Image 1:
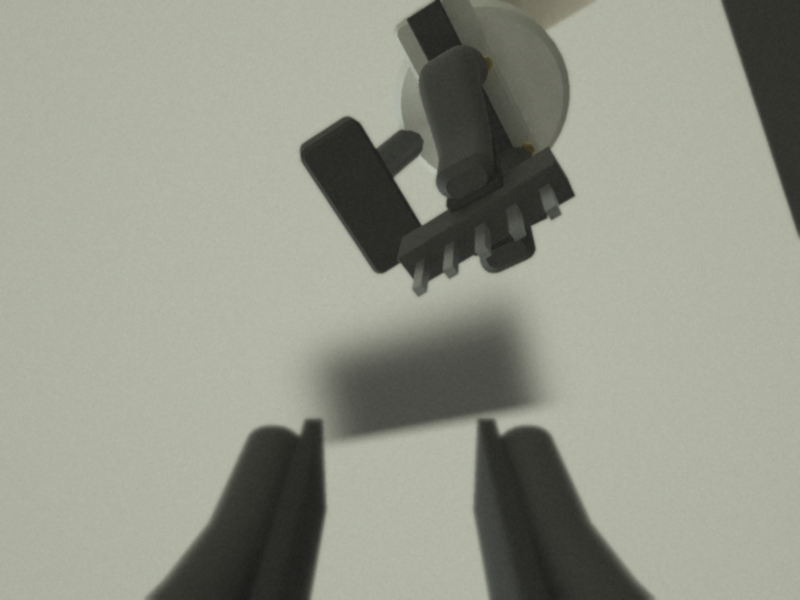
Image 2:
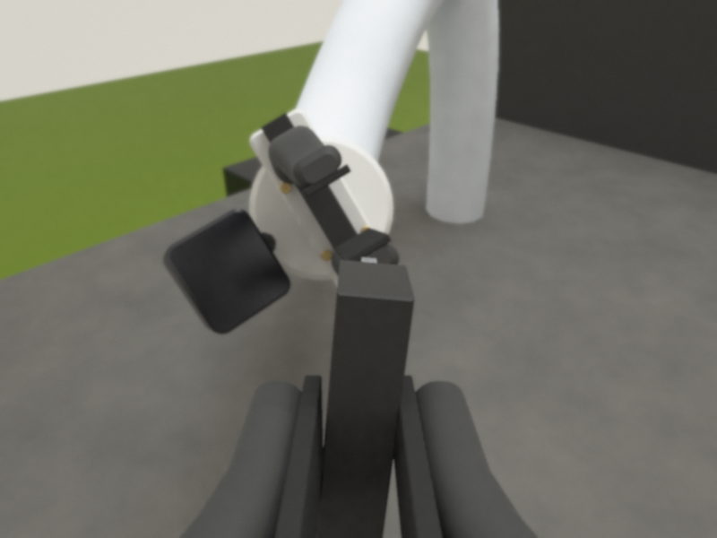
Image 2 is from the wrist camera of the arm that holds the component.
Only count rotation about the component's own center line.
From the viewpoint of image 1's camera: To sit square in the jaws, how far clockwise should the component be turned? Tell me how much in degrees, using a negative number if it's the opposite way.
+5

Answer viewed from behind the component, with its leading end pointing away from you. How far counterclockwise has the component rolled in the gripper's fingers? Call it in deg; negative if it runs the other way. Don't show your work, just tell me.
-5
